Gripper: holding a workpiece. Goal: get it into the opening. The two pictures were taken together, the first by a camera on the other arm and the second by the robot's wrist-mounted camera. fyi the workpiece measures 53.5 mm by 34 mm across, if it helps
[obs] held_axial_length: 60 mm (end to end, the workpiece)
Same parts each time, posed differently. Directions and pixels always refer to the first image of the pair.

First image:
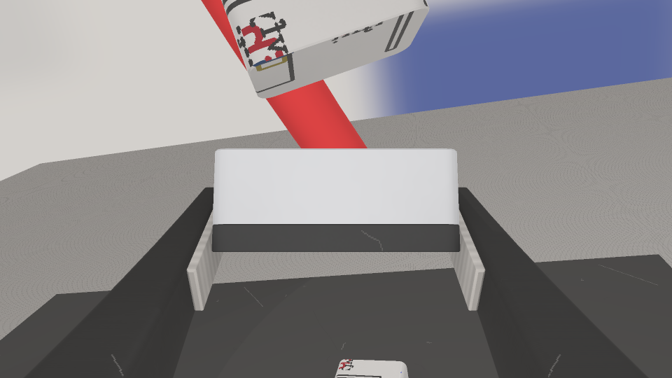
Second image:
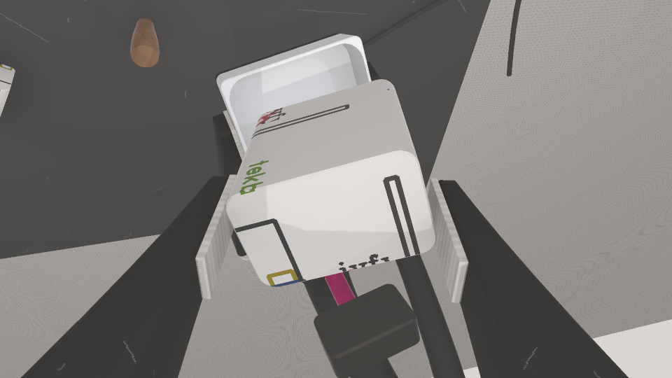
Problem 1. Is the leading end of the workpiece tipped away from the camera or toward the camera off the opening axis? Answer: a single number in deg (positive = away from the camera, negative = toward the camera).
4.3
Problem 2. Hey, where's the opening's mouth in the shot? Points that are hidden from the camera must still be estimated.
[335, 164]

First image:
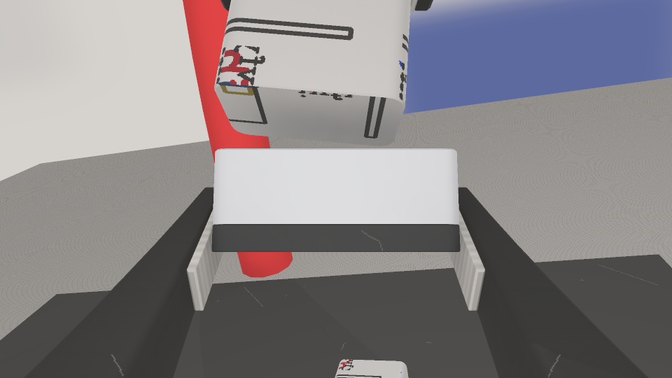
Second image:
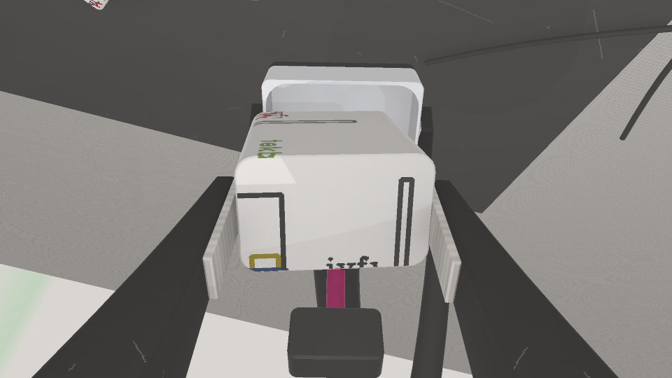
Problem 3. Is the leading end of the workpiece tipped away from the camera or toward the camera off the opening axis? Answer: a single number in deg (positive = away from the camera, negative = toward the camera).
-10.1
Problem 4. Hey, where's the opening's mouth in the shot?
[335, 164]

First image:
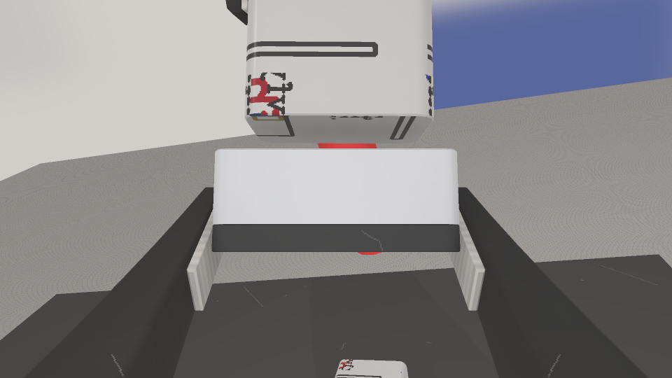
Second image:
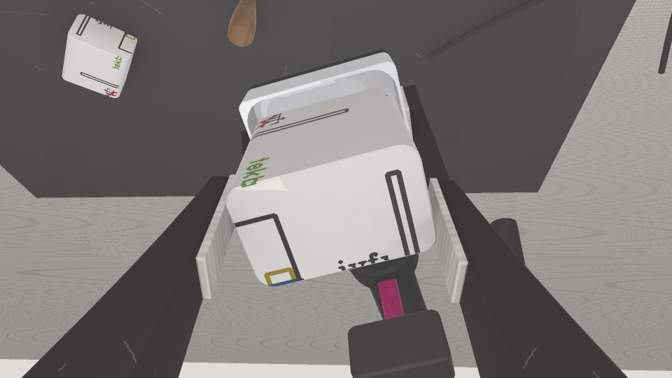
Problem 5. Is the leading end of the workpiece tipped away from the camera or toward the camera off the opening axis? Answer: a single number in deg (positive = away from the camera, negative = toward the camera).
0.0
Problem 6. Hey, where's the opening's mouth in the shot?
[335, 164]

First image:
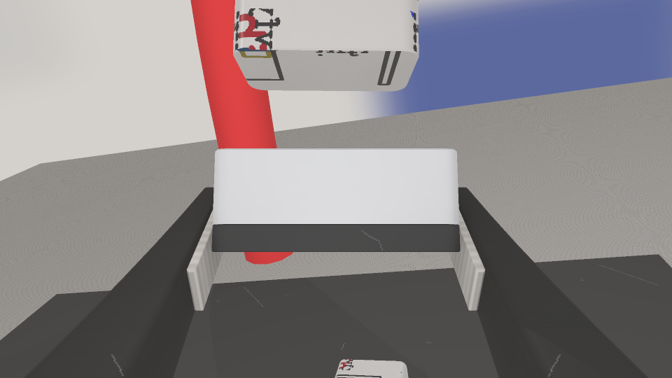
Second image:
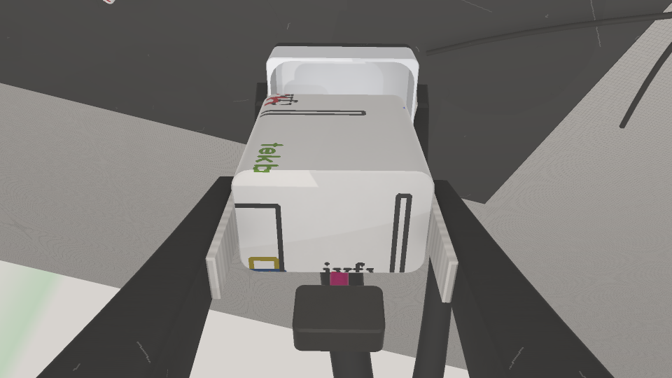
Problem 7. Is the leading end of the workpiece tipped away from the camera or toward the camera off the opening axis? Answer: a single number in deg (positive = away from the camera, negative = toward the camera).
-0.1
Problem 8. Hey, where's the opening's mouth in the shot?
[335, 164]

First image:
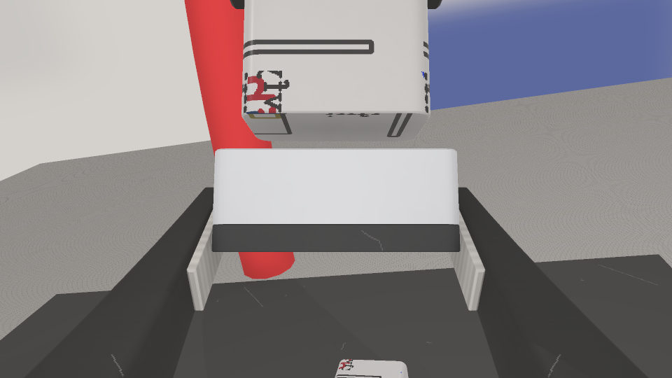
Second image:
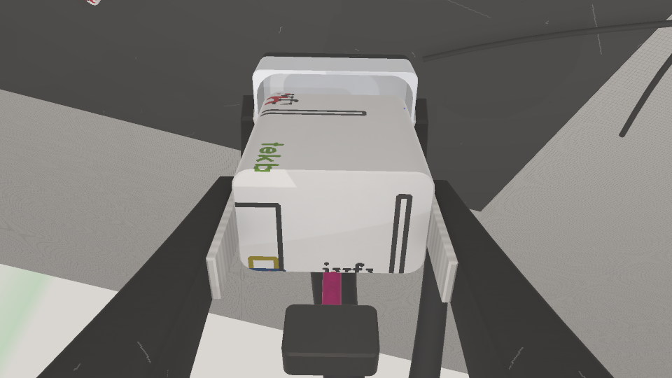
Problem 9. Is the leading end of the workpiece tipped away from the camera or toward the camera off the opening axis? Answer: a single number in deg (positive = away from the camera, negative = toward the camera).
0.0
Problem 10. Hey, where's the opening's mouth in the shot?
[335, 164]

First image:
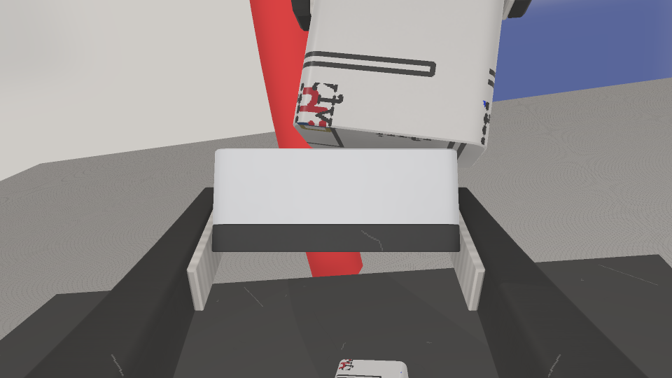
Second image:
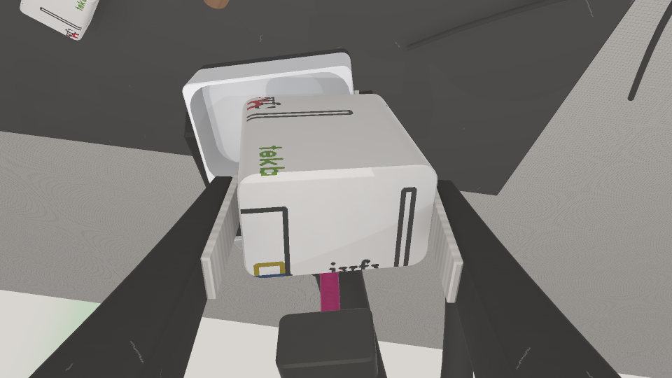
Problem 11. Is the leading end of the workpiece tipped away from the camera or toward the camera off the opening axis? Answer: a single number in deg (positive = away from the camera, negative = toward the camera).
0.1
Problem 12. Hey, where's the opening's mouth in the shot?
[335, 164]
